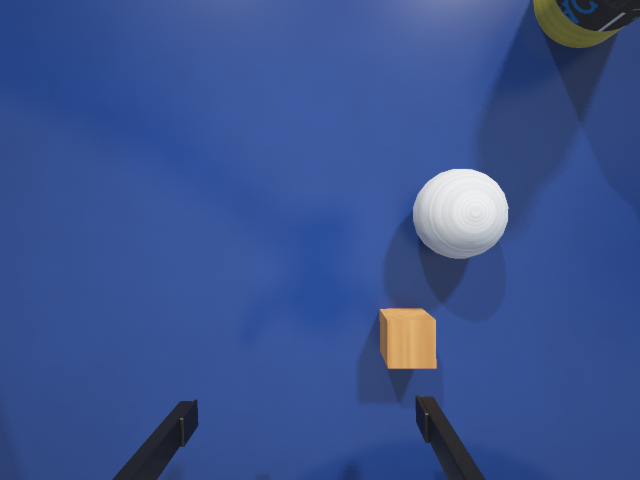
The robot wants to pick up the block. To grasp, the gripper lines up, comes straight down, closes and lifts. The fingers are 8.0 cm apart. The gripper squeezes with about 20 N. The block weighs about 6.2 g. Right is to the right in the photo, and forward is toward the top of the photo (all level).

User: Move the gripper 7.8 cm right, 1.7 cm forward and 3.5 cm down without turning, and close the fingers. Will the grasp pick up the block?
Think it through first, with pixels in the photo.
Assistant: Open fingertips: [394, 341] and [572, 337]
Their height above the table: 1.3 cm
Way in: a finger hits the block at [398, 360].
Answer: No

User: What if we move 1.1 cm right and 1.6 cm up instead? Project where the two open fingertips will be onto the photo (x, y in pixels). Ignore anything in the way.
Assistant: [215, 436] and [462, 432]

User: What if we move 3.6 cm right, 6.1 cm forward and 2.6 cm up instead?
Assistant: [287, 252] and [561, 245]
